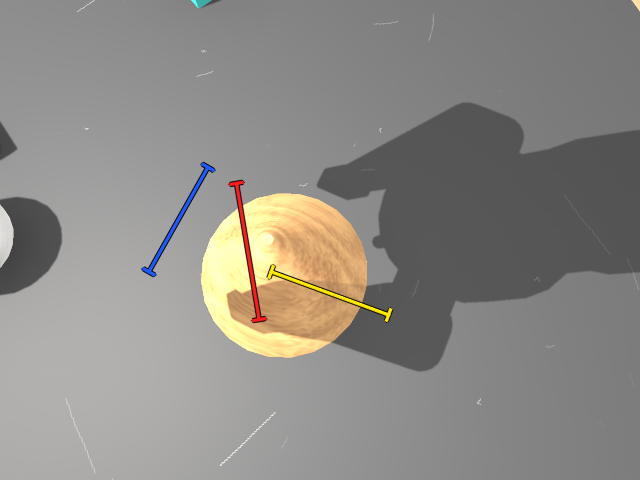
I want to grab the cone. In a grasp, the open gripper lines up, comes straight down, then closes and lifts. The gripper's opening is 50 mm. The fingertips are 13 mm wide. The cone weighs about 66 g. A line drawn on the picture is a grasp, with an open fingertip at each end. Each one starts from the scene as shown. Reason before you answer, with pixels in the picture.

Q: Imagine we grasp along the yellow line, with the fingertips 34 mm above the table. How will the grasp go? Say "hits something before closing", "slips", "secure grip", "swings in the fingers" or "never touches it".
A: Open fingertips: [271, 271] and [388, 314]
Way in: a finger hits the cone at [263, 236].
Answer: hits something before closing

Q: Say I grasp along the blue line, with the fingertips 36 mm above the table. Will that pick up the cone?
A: Open fingertips: [148, 271] and [208, 167]
Way in: clear.
Between the pads: nothing. They close 20 mm to the side of it.
Answer: No
